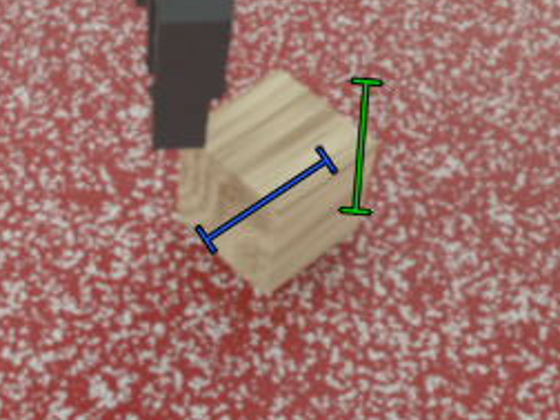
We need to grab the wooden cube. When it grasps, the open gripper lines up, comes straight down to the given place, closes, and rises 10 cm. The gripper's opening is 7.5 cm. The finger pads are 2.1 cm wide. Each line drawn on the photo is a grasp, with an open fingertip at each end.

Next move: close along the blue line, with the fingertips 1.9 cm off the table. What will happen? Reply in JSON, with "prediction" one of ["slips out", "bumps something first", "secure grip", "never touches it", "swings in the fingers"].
{"prediction": "secure grip"}
